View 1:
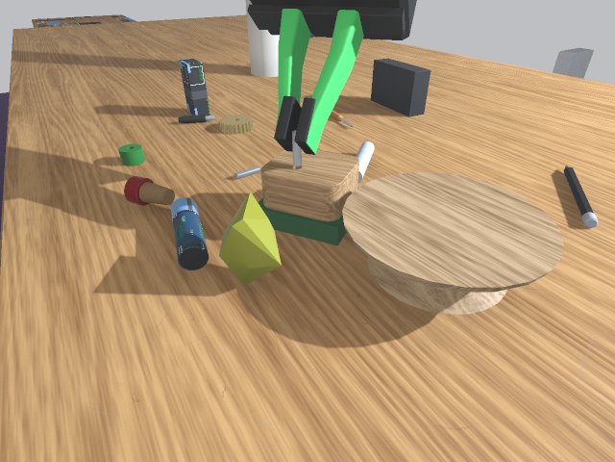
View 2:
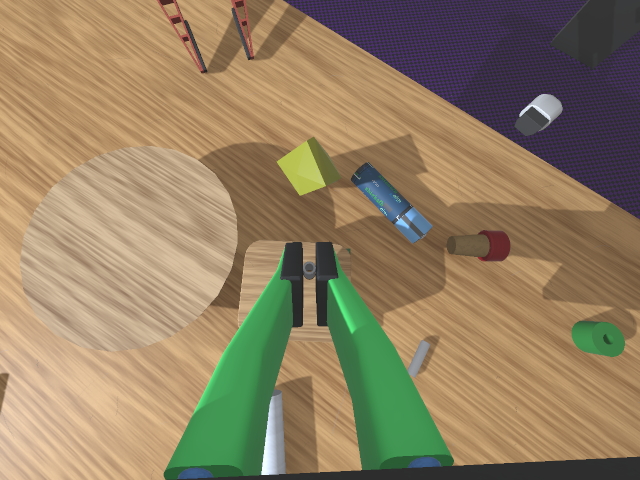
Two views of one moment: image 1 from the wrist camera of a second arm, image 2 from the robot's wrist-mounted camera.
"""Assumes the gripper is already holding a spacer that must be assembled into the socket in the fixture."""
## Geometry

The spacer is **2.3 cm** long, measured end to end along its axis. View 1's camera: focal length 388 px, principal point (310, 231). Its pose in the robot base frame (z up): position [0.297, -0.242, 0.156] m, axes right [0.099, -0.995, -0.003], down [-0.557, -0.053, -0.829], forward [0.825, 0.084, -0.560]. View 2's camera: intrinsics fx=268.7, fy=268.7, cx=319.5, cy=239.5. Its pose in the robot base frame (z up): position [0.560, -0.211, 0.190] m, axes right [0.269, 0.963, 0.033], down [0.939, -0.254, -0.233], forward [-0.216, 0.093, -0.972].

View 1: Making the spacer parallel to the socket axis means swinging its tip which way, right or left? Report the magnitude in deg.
0 deg

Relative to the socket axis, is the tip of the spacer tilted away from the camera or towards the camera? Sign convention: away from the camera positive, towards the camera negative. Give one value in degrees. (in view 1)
0

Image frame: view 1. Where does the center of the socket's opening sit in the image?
(297, 167)

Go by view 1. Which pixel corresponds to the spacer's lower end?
(297, 164)

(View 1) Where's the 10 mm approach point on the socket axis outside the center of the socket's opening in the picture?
(297, 153)

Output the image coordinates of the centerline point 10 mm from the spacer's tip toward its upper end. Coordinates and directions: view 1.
(297, 150)

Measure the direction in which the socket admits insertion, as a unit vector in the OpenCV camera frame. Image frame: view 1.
[0.00, 0.83, 0.56]

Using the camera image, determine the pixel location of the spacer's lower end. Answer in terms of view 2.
(309, 273)

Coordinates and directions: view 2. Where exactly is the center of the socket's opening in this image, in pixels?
(309, 273)

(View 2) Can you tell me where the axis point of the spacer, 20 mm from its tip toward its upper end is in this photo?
(309, 268)

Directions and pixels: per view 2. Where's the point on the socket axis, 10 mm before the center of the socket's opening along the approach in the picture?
(309, 271)

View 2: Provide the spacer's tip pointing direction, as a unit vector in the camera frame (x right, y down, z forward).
[-0.03, 0.23, 0.97]

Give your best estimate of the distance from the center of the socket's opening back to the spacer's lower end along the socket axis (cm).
0.21 cm

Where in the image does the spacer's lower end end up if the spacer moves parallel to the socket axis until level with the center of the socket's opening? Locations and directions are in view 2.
(309, 273)

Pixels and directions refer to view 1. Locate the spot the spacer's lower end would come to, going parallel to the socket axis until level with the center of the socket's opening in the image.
(297, 167)

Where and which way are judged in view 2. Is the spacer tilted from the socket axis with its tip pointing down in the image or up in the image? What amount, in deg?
0 deg
